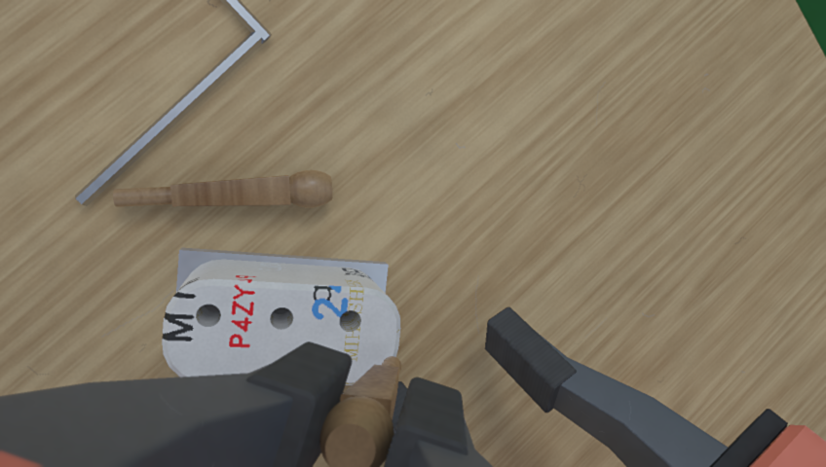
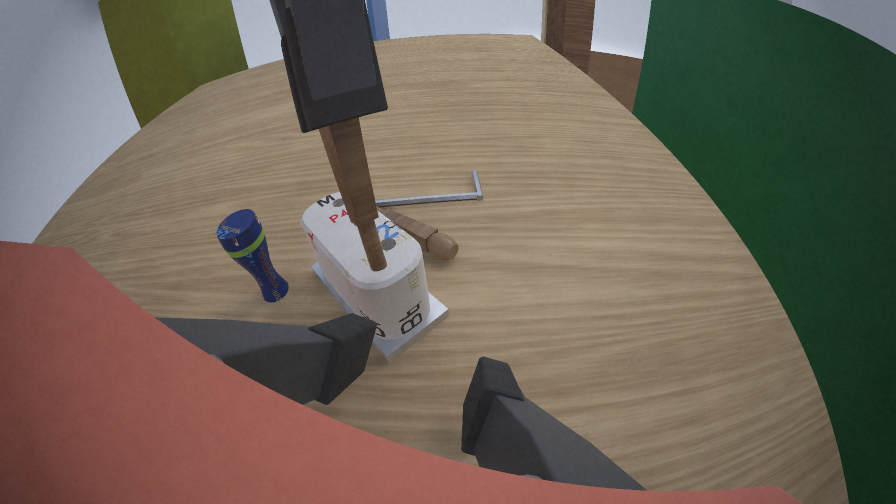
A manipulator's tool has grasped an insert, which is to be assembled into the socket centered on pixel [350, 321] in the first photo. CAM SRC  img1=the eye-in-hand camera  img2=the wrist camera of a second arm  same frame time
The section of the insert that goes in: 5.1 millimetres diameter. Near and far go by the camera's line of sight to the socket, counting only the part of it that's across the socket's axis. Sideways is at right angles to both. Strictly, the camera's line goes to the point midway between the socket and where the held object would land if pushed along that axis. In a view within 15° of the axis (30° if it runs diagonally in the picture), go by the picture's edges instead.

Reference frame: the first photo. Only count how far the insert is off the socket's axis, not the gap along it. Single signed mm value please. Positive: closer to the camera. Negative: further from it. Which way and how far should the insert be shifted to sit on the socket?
15

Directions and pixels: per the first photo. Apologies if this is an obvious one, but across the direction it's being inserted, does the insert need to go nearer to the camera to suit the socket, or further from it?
nearer

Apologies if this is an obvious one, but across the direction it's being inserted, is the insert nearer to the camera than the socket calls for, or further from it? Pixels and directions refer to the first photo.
further

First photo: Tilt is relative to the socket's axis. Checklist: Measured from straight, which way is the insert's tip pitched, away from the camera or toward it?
The tip is pitched 17° away from the camera.

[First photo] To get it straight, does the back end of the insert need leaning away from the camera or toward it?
Away from the camera

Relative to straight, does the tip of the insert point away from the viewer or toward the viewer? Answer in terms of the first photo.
away

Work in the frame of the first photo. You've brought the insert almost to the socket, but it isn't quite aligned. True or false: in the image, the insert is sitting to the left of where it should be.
False

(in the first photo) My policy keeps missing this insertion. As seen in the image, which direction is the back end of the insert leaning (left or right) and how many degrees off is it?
Left, 12 degrees

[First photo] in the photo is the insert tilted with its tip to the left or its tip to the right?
right

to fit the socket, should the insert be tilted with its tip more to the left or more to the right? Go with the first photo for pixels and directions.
left
